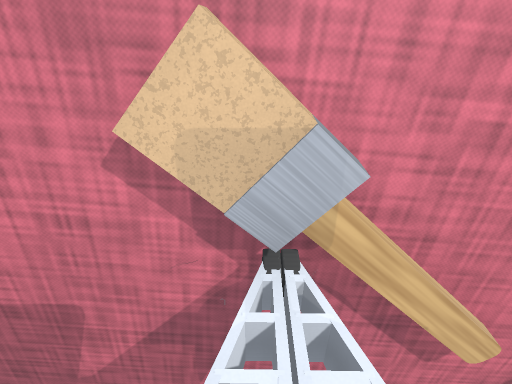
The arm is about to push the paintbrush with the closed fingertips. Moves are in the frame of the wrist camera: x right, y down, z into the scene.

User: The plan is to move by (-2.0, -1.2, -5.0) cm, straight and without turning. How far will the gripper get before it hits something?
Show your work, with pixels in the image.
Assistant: Path of the gripper's tip: (279, 261) to (219, 263)
Height above the table: 0.5 cm to 4.3 cm
After 0.9 cm, a finger hits the paintbrush at (275, 251).
Answer: About 0.9 cm
